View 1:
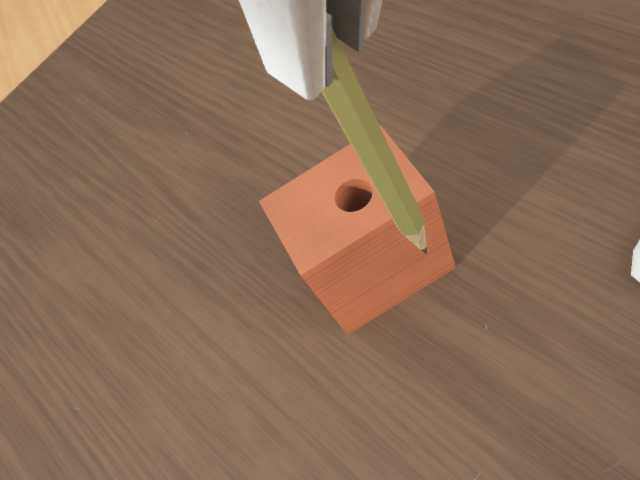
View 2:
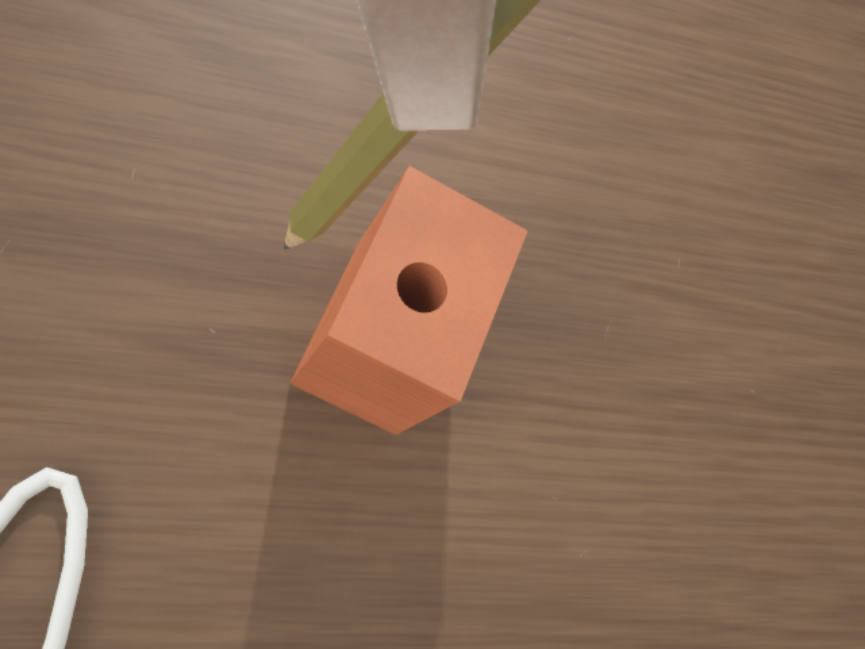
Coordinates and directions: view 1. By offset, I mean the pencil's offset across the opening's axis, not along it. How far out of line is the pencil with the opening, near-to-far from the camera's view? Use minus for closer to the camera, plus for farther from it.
-27 mm
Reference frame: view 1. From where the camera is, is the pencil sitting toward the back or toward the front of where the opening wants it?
front
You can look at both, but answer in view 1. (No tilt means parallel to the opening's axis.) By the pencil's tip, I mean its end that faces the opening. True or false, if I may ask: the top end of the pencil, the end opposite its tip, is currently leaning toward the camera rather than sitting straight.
False
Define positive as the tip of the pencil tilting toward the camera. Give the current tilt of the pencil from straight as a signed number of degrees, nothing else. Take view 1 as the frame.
6
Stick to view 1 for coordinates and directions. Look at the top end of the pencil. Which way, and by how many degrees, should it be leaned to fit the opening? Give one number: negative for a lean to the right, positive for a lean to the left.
-4°
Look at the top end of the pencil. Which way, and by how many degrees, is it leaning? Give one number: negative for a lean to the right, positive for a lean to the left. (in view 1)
+4°
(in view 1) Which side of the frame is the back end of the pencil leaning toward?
Left
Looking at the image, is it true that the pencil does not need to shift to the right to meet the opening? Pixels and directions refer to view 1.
Yes
